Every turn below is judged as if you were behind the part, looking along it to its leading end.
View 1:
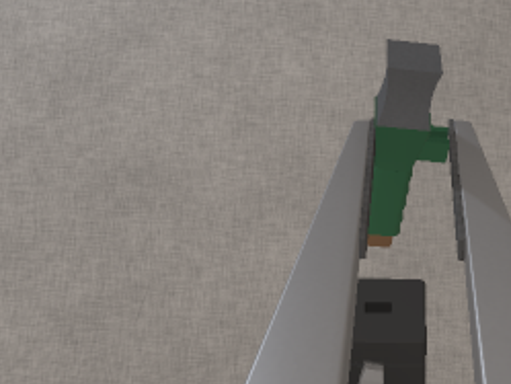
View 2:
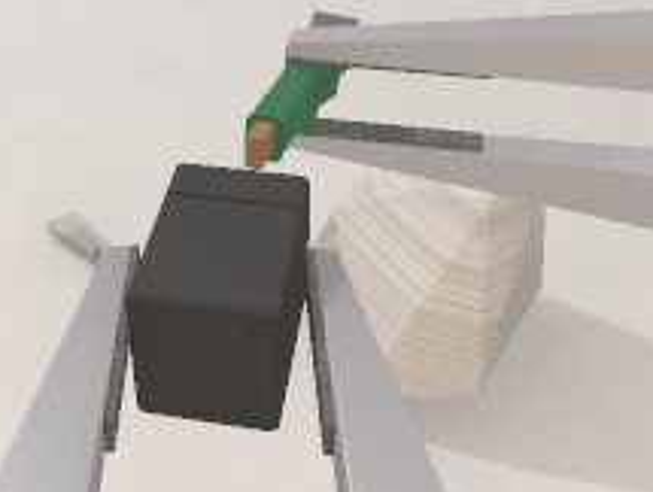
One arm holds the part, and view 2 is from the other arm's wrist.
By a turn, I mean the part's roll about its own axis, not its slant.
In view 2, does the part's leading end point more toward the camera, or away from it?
Toward
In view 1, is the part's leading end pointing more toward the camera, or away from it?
Away
